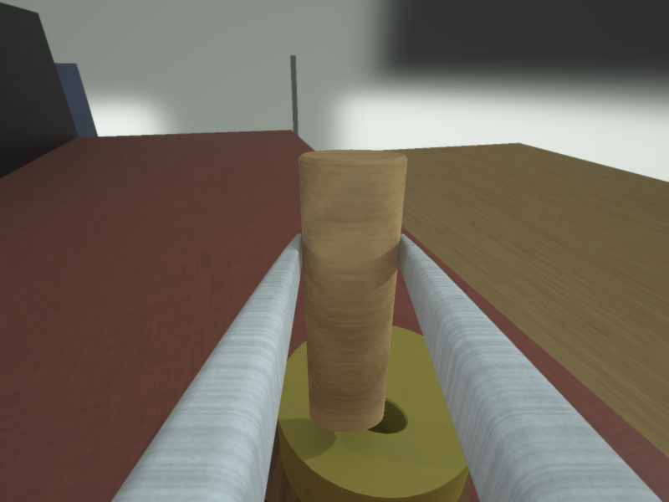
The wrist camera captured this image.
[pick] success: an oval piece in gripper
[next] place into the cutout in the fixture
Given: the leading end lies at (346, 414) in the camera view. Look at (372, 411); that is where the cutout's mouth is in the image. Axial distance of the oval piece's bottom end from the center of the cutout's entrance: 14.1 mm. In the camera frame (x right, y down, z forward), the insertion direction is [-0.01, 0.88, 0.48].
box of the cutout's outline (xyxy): [340, 392, 406, 432]
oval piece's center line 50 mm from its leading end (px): (348, 337)
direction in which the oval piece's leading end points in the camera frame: [0.00, 0.90, 0.44]
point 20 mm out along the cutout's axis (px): (374, 386)
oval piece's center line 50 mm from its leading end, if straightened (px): (350, 340)
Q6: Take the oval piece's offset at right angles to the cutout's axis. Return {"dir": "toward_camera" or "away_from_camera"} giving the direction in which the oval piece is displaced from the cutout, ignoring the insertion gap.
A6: {"dir": "toward_camera"}
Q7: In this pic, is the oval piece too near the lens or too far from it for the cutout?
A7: Too near
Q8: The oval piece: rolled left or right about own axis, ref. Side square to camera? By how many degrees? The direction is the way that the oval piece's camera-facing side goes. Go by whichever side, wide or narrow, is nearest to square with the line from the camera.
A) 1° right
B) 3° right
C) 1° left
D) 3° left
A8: B
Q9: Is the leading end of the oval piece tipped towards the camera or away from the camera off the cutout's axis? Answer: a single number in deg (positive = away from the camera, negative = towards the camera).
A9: -2
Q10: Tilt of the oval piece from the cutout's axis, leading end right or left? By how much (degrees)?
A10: right, 1°
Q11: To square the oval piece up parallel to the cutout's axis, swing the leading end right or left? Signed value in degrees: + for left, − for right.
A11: +1
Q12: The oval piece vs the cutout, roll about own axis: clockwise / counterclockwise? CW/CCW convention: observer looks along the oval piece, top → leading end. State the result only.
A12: counterclockwise
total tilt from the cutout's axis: 3°
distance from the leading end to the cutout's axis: 19.8 mm
